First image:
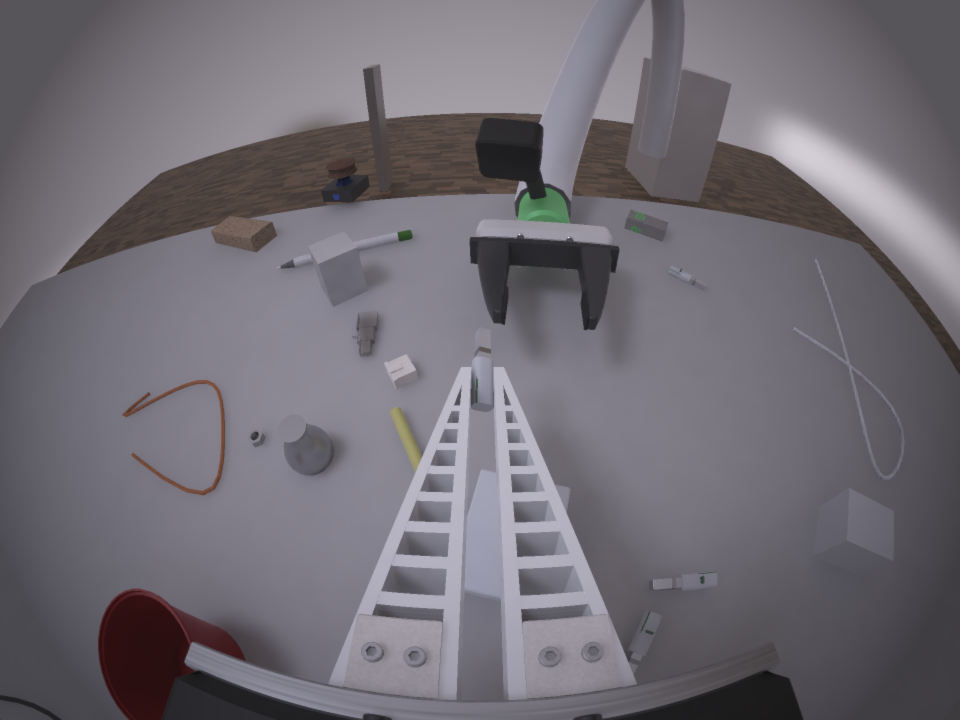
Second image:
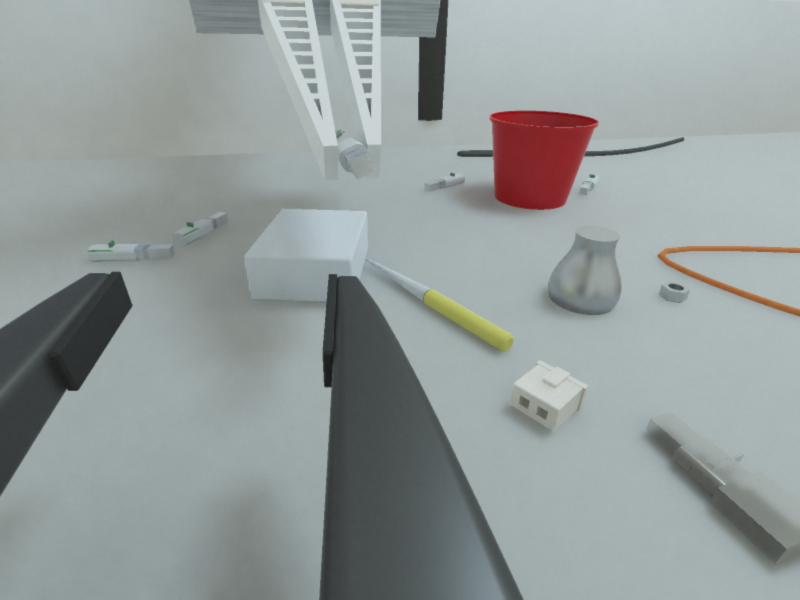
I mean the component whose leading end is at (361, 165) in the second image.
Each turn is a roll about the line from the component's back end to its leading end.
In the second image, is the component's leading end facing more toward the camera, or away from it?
toward

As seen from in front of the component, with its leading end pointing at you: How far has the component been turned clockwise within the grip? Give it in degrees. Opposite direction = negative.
-23

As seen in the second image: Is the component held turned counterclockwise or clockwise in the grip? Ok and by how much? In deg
23 degrees counterclockwise
